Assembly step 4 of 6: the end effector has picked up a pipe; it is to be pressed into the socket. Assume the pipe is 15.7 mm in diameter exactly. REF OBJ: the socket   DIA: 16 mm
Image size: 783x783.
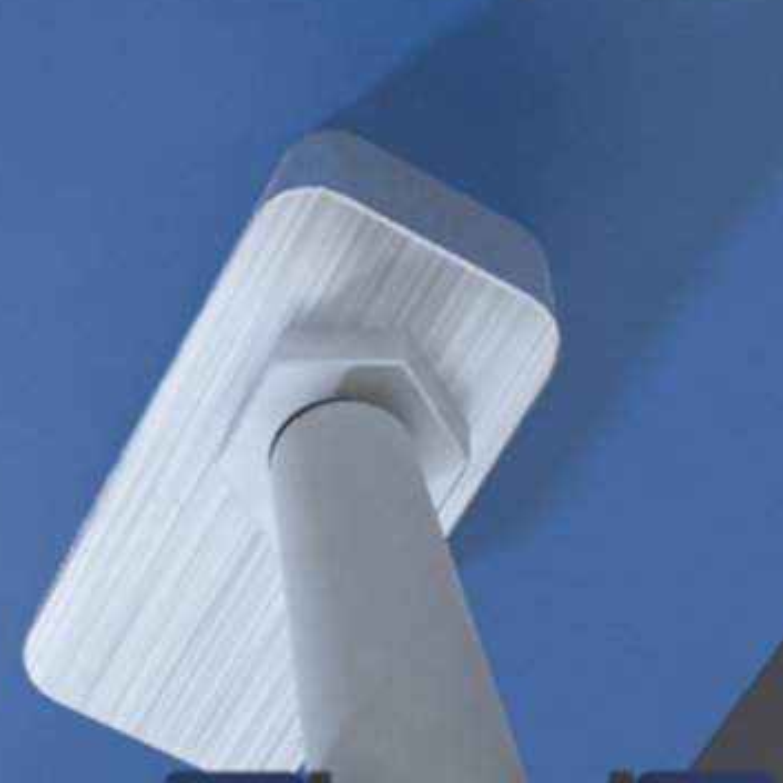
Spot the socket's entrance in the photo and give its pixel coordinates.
[341, 465]
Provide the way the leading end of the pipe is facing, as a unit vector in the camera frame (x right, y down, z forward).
[-0.18, -0.32, 0.93]
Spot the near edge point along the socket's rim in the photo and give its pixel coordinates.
[353, 398]
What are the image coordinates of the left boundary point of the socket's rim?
[268, 453]
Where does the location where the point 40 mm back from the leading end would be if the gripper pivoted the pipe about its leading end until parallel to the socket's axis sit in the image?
[304, 695]
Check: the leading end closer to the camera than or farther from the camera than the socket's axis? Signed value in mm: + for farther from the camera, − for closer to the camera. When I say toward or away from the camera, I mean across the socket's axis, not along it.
-1.4
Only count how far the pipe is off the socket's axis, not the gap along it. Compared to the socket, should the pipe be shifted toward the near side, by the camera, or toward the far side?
Toward the far side, 1.4 mm.
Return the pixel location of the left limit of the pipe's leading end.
[269, 462]
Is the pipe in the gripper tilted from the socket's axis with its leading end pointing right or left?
left
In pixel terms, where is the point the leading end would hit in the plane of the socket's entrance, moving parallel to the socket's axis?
[346, 453]
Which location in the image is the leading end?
[343, 468]
